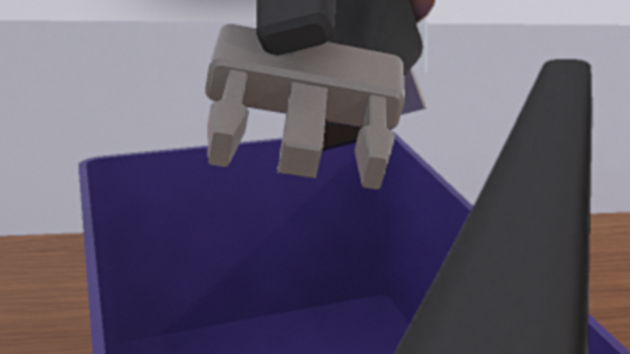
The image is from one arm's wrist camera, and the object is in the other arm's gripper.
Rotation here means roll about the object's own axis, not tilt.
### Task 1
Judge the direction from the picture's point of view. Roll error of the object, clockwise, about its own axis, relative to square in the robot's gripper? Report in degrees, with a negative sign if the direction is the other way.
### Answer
30
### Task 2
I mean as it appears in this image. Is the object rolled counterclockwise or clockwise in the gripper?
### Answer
clockwise
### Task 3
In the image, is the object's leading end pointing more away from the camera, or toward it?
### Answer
toward
